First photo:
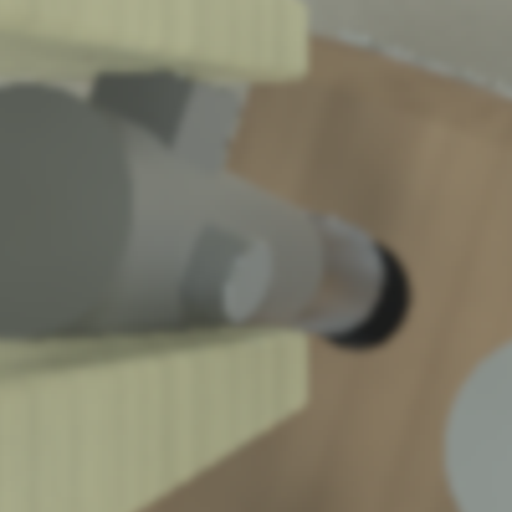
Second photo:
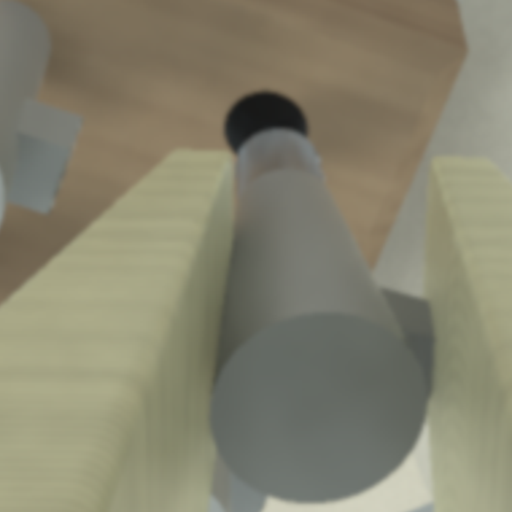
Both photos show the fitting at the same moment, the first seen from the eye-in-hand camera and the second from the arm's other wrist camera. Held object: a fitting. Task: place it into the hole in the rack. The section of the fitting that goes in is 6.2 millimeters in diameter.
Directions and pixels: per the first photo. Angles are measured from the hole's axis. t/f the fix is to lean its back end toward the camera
true
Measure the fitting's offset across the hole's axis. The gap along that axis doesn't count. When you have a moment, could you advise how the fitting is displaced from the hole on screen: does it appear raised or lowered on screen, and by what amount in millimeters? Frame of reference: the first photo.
Raised, 1.1 mm
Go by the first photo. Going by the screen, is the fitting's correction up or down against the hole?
The correction is down on the screen.
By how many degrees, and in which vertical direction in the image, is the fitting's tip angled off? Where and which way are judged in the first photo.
7° down
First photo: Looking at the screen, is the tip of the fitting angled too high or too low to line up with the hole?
Too low
